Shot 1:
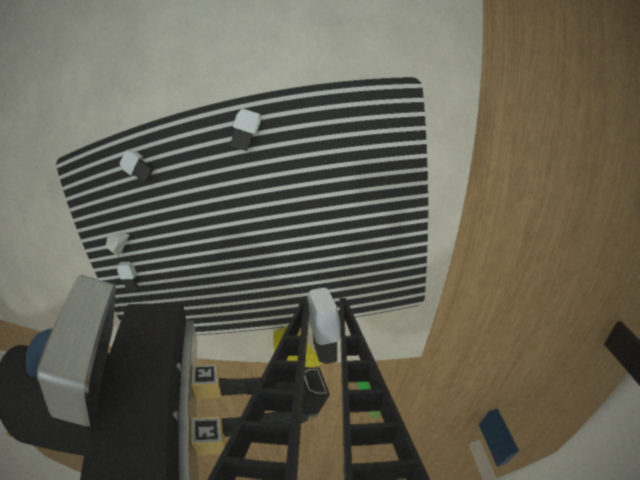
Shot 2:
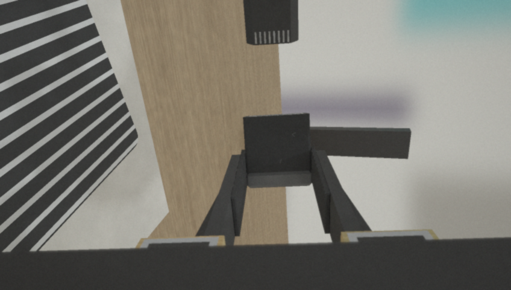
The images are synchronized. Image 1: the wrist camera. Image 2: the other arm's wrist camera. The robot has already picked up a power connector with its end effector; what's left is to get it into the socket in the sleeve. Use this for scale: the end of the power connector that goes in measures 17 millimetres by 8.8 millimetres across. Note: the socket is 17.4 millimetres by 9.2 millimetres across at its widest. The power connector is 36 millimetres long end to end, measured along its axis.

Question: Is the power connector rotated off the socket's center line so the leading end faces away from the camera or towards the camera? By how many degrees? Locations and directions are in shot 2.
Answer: away, 22°

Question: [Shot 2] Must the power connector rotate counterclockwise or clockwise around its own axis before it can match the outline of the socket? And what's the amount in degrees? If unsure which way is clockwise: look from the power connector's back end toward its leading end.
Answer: counterclockwise, 1°

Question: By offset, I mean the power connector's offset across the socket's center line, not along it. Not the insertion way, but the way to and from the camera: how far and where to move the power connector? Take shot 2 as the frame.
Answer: 3 mm farther from the camera
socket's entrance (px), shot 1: [314, 381]
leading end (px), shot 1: [324, 352]
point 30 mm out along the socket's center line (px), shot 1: [332, 344]
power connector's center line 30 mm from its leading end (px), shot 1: [322, 309]
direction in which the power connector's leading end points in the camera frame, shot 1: [0.03, 0.89, 0.46]
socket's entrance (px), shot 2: [275, 114]
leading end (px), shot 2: [272, 41]
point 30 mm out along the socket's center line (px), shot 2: [271, 24]
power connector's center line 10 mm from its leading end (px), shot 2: [270, 8]
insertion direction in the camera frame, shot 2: [0.06, 0.99, 0.12]
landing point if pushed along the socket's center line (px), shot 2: [276, 115]
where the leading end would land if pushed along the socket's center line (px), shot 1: [310, 381]
